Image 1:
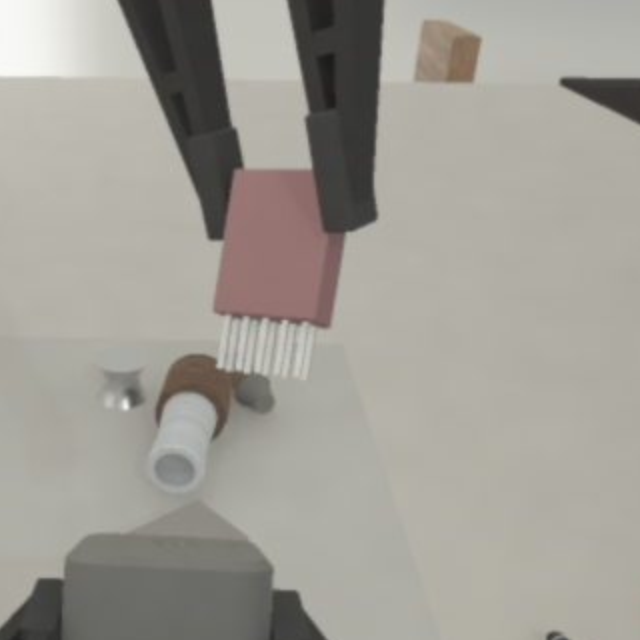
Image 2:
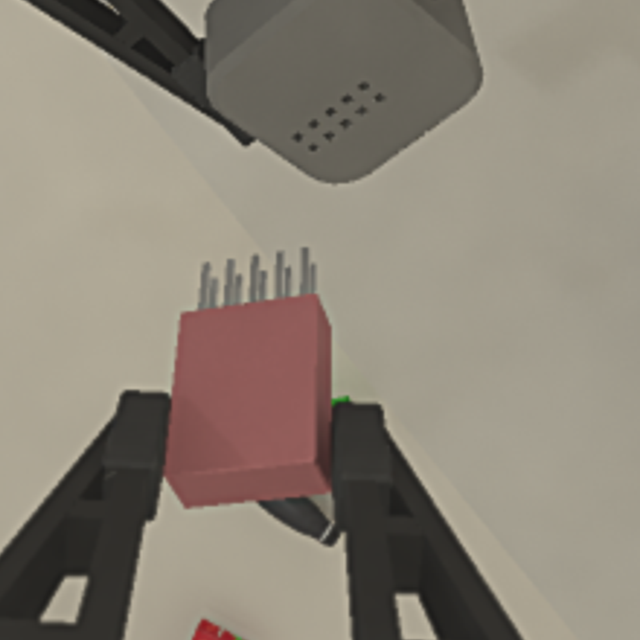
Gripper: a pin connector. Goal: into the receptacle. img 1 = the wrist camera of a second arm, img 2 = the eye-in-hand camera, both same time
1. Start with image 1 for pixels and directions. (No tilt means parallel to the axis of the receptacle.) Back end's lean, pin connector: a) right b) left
a

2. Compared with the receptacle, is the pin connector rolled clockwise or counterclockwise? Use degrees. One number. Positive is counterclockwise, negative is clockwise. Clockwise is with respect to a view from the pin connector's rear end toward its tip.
-29

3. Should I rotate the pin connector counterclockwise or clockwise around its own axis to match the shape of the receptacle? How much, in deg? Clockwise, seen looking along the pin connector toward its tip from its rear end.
29° counterclockwise

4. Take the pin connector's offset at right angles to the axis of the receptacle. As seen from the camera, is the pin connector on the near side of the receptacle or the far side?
near

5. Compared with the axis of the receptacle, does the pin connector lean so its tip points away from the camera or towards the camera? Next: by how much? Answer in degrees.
1° away

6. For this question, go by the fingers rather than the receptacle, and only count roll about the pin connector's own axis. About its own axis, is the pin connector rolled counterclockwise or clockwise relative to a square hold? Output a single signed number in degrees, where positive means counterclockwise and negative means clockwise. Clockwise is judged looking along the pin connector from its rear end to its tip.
18

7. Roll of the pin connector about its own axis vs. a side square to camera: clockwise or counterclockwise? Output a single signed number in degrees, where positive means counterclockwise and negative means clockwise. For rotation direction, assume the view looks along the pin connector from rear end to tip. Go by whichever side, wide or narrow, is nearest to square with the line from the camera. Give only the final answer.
-24

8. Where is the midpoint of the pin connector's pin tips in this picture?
(262, 374)

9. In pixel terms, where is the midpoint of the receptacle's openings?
(196, 544)

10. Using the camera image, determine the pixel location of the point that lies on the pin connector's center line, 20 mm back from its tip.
(281, 256)

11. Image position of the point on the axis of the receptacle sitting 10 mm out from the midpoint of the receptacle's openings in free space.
(199, 489)

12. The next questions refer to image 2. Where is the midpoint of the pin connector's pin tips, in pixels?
(259, 265)

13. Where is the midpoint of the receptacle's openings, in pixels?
(338, 118)

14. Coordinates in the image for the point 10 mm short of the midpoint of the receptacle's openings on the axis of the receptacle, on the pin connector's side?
(344, 162)

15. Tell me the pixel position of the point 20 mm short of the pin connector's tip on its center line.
(252, 389)

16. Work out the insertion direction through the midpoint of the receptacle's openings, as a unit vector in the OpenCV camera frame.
[-0.06, -0.68, 0.73]

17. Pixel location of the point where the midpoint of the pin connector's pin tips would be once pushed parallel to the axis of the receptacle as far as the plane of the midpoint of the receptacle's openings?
(250, 118)

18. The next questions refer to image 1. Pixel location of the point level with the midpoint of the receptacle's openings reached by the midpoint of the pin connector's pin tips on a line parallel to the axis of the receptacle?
(252, 554)
